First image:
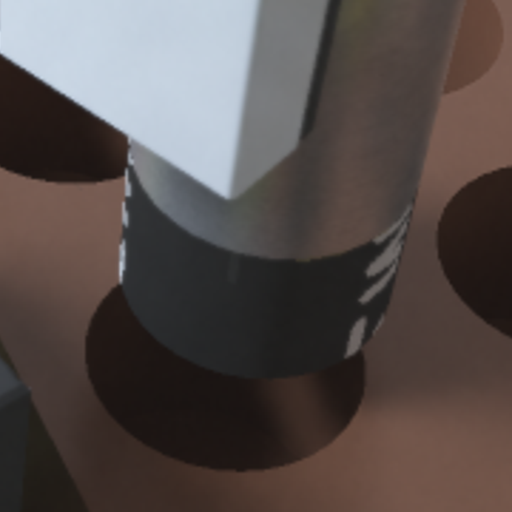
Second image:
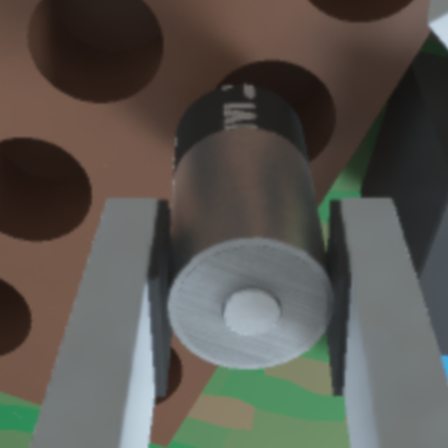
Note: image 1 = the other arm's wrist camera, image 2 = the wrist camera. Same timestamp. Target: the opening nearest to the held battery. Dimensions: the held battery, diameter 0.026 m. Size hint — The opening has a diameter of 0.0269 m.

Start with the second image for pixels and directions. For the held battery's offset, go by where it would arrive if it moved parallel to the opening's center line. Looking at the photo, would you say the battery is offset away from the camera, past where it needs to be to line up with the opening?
Yes
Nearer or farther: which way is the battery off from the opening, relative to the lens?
Farther
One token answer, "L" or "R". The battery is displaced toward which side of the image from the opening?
L
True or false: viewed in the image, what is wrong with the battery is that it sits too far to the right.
False
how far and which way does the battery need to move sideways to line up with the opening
6.6 mm right
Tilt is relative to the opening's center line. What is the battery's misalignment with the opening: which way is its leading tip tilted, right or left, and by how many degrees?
Left, 3 degrees
